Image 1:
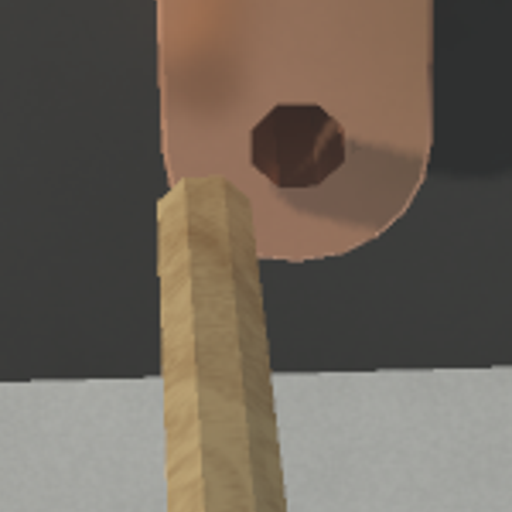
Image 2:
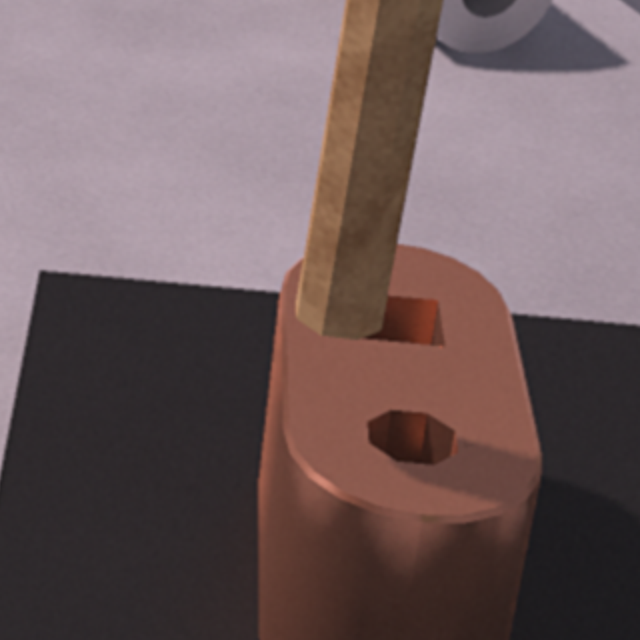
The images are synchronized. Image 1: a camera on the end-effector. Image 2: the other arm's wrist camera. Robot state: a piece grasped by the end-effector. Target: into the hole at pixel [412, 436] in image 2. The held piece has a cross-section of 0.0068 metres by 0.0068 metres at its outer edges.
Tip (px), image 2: (338, 315)
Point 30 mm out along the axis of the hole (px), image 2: (461, 121)
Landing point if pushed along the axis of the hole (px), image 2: (323, 426)
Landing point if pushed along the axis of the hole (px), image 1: (204, 146)

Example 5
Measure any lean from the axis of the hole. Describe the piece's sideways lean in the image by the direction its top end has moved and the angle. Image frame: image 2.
Right, 2°

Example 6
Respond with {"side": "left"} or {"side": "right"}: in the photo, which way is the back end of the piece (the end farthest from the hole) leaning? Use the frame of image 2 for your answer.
{"side": "right"}
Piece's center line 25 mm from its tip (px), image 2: (386, 40)
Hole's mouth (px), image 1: (297, 145)
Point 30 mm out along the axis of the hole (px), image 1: (315, 357)

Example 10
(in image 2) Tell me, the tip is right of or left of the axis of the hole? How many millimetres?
Left, 7 mm

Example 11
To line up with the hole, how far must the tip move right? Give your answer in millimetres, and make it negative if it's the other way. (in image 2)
7
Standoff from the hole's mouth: 11 mm
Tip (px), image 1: (204, 217)
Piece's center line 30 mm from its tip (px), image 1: (222, 463)
